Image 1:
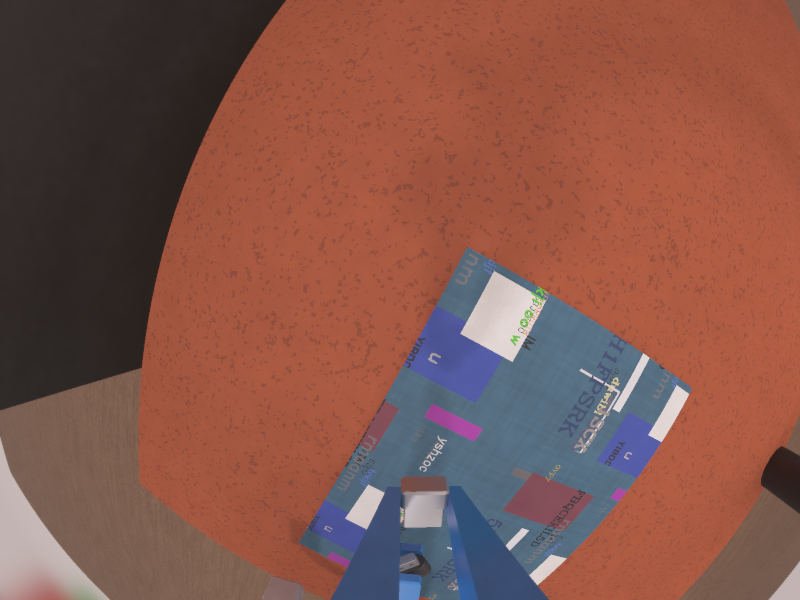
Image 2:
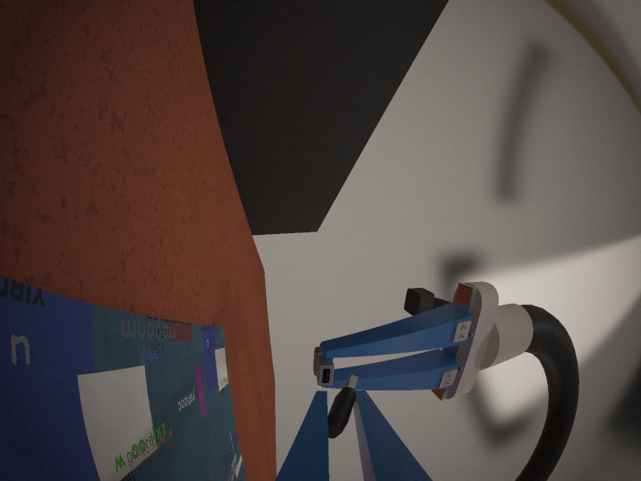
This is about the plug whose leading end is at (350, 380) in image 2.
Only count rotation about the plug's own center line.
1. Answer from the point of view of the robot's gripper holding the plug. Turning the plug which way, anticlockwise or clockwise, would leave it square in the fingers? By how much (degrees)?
Anticlockwise, 21°
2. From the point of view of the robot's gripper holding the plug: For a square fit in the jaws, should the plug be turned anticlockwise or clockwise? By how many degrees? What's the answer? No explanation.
Anticlockwise, 21°
